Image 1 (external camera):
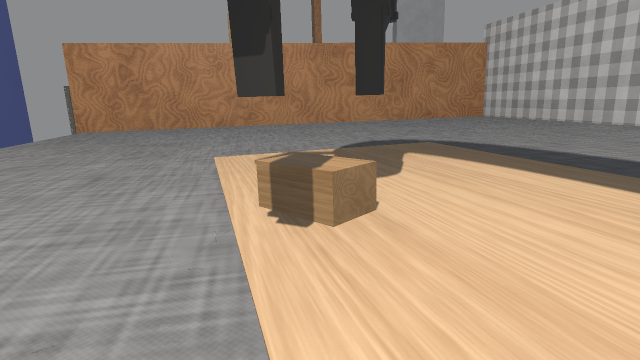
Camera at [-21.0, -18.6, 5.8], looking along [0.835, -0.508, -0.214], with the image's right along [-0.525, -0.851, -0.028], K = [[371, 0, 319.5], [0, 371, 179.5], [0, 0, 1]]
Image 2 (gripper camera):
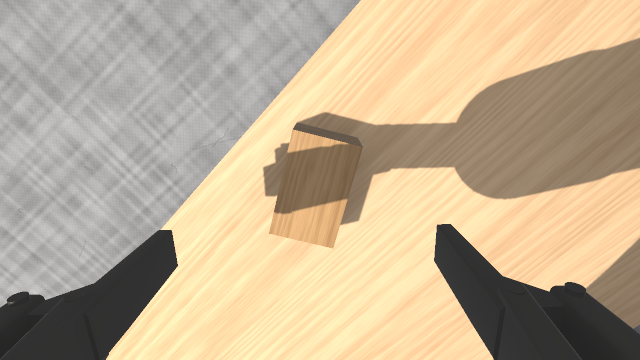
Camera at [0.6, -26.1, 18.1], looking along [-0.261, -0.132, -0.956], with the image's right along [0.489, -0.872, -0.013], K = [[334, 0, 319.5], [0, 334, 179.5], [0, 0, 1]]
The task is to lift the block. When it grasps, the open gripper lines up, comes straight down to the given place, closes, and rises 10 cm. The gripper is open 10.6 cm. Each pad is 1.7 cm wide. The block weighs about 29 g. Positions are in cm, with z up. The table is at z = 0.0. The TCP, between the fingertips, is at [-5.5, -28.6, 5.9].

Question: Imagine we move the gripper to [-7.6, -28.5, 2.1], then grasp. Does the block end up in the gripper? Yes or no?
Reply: No

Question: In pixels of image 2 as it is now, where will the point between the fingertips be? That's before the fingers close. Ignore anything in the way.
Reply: [287, 240]

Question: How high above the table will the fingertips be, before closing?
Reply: 2.1 cm
